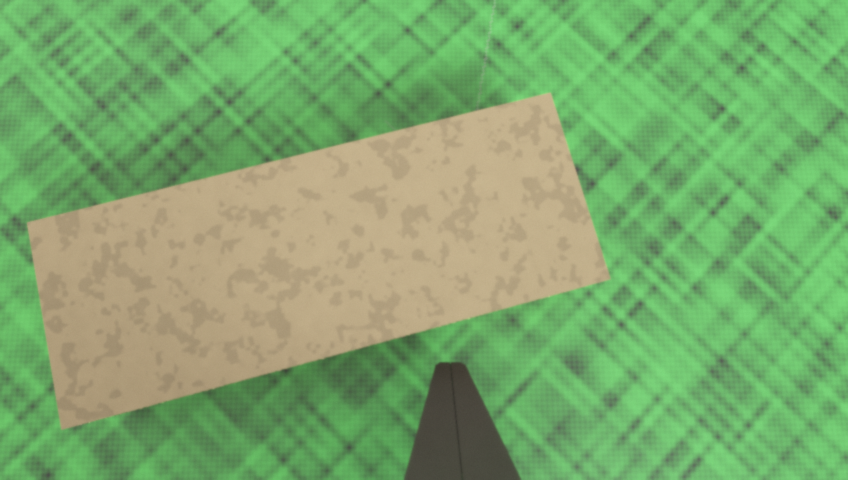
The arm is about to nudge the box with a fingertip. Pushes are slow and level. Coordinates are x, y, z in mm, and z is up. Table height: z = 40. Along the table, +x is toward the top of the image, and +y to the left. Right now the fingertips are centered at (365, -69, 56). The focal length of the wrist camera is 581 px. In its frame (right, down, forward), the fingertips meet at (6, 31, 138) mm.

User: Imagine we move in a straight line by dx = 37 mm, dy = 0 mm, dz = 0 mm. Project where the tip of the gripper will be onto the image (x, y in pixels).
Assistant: (446, 217)

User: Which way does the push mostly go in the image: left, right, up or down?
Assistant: up

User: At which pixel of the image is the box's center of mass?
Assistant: (329, 259)

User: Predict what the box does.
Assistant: It slides, and turns counterclockwise by about 25° (seen from above).

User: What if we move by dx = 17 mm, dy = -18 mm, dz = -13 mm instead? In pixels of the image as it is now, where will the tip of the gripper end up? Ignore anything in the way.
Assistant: (513, 301)

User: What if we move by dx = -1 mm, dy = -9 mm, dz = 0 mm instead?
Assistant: (485, 377)
